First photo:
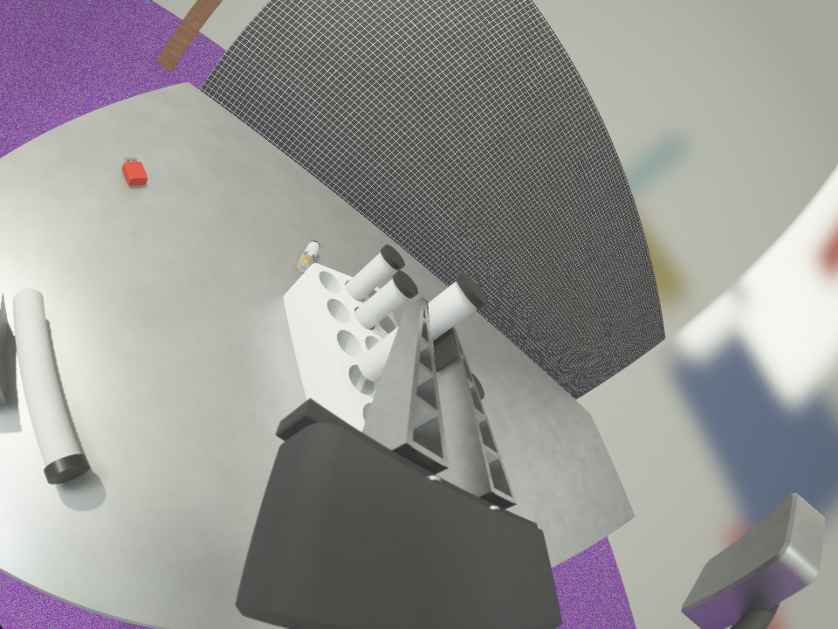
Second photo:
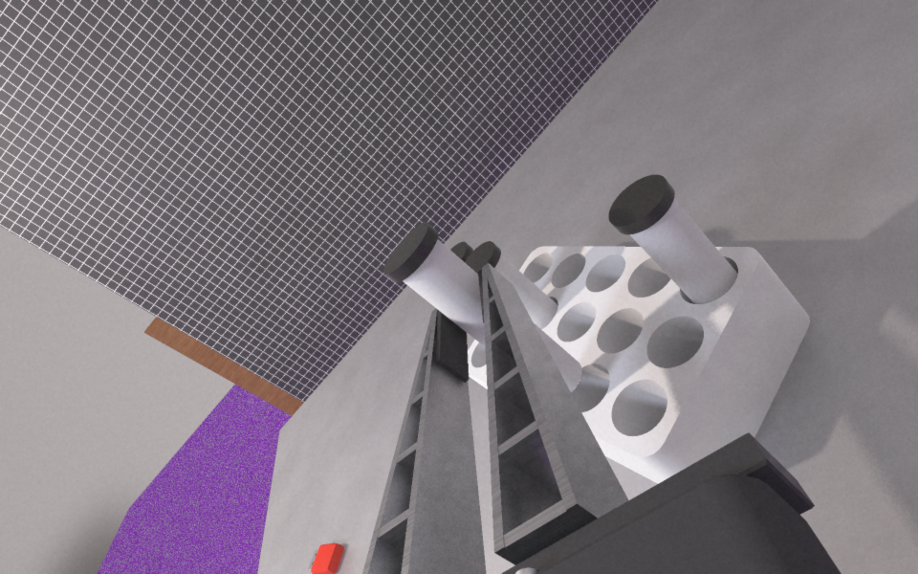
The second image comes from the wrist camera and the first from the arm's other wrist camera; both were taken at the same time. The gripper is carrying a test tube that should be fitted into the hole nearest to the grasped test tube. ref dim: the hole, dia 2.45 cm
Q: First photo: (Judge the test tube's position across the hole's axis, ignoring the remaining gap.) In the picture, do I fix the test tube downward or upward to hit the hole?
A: Fix it downward in the picture.
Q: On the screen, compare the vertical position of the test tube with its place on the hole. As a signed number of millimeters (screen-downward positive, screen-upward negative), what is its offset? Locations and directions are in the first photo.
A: -3.3 mm
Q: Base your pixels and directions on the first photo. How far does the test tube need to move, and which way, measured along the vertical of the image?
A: 3.3 mm toward the bottom
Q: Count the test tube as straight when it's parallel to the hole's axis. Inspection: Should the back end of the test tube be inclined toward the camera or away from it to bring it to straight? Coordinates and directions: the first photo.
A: The back end should be inclined 2° toward the camera.
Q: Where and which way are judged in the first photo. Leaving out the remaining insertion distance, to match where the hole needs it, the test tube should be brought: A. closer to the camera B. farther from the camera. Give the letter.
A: B
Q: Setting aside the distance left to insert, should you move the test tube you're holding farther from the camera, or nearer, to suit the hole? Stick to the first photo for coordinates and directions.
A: Farther
